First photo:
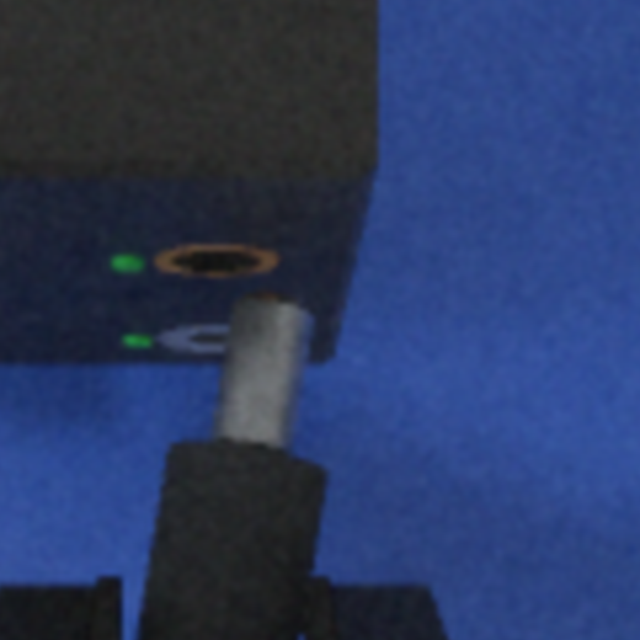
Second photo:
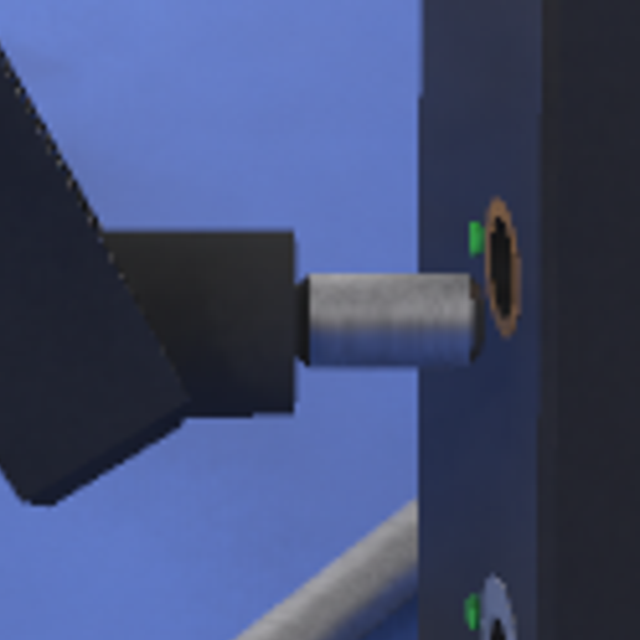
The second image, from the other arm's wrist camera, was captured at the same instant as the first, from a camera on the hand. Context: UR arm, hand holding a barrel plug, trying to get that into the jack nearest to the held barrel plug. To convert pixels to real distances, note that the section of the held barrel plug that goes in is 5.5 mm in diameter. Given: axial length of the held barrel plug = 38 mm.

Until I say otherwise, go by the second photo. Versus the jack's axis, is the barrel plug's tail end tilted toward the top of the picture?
Yes
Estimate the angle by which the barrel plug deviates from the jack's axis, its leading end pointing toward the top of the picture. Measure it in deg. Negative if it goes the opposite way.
-4
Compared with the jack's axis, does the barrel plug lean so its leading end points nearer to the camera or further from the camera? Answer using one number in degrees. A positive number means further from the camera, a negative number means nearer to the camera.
-9
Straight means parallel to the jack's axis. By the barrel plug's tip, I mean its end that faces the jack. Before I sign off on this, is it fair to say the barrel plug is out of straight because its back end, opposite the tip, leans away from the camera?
Yes
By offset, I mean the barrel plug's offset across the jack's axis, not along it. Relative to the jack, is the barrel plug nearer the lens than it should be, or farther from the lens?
Nearer
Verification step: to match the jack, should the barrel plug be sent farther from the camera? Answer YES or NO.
YES
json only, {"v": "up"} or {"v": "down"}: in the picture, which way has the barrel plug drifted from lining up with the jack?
{"v": "down"}
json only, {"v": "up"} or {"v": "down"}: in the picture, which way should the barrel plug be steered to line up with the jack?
{"v": "up"}
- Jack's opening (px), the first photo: (216, 260)
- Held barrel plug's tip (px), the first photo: (275, 299)
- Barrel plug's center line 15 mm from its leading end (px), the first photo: (238, 519)
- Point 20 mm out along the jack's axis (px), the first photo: (216, 562)
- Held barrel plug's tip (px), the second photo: (481, 319)
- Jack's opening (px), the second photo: (502, 267)
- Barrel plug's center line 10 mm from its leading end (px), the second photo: (310, 321)
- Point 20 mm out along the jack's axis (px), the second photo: (169, 294)
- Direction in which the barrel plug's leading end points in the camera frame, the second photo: [0.99, 0.01, 0.11]
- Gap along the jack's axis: 2.2 mm
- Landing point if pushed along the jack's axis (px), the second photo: (518, 316)
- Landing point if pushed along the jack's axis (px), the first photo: (275, 266)
